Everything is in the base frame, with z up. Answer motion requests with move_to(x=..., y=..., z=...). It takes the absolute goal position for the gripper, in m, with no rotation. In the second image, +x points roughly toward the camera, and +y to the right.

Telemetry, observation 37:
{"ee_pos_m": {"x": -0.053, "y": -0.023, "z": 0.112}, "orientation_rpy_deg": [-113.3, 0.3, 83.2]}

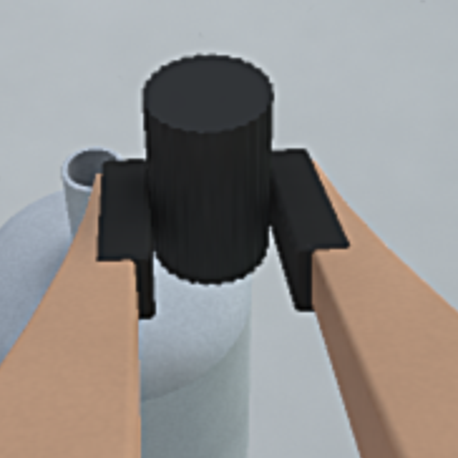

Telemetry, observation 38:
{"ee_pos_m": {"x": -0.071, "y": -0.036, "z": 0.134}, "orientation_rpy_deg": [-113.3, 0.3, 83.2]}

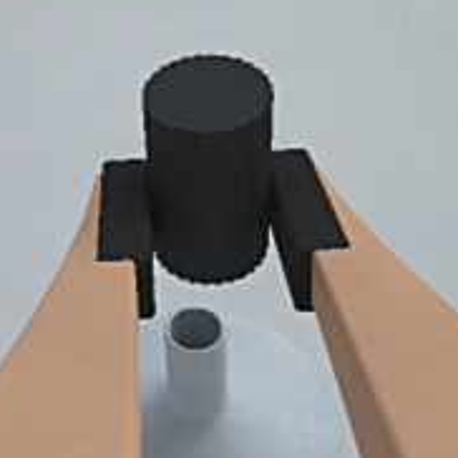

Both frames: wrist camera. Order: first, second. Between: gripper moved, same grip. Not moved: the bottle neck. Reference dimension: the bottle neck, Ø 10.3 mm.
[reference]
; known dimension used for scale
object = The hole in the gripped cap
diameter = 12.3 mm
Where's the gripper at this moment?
{"x": -0.071, "y": -0.036, "z": 0.134}

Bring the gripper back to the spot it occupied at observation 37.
move_to(x=-0.053, y=-0.023, z=0.112)

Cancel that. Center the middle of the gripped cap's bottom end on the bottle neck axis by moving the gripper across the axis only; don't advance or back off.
move_to(x=-0.076, y=-0.038, z=0.134)

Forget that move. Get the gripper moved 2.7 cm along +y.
move_to(x=-0.071, y=-0.009, z=0.134)
